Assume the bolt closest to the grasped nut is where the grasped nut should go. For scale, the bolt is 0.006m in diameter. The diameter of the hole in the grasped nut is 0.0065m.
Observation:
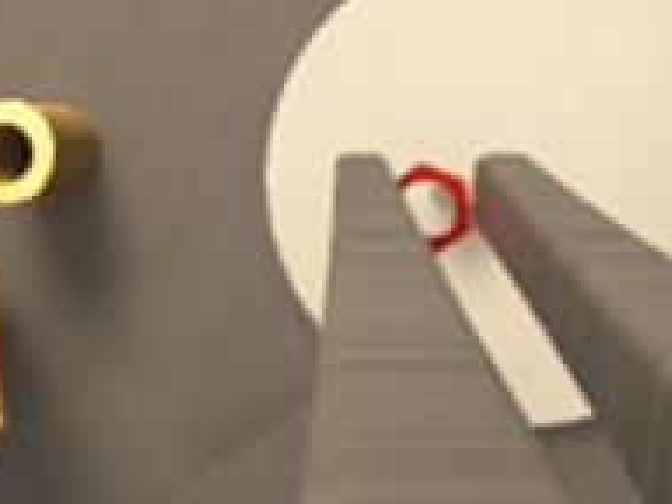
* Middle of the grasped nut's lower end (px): (428,207)
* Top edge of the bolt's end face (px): (448,175)
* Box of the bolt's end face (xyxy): [430, 175, 467, 210]
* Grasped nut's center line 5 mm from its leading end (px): (426,209)
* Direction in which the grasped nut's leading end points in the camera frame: [0.25, 0.04, 0.97]
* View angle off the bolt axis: 3 degrees
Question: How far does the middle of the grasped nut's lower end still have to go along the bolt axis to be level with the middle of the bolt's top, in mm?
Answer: Hard to tell from nearly end-on: about 29 to 46 mm. A side view would settle it.
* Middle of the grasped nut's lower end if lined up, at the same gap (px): (438,212)
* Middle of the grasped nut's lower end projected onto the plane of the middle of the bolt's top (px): (441,189)
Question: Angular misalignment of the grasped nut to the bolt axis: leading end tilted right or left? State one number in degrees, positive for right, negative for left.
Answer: 0
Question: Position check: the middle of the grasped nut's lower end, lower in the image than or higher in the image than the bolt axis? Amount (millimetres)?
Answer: Higher, 1 mm
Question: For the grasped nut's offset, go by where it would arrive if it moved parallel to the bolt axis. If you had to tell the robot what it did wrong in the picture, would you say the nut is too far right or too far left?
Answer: I'd say it's too far left.
